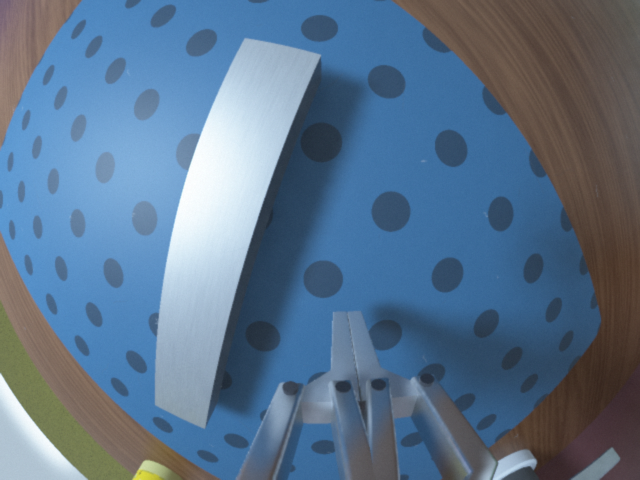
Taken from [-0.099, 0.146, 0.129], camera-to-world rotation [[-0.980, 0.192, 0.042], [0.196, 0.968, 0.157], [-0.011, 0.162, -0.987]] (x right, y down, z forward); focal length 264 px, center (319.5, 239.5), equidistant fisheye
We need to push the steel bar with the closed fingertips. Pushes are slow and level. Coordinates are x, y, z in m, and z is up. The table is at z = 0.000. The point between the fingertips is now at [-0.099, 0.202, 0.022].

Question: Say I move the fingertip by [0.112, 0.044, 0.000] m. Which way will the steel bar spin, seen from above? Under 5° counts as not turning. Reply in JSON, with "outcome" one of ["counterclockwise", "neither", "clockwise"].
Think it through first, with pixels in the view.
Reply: The push goes from [347, 321] to [177, 402].
In the view, it goes mostly left.
The center of mass is at [211, 265]. Projected to the push's height, it's at [204, 269].
The push's line passes below the center of mass.
Pushing left, below the center of mass, turns it clockwise.
Answer: {"outcome": "clockwise"}

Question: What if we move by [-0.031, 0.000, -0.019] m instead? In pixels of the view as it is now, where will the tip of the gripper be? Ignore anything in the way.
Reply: [401, 293]

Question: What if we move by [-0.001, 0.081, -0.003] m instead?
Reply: [367, 428]
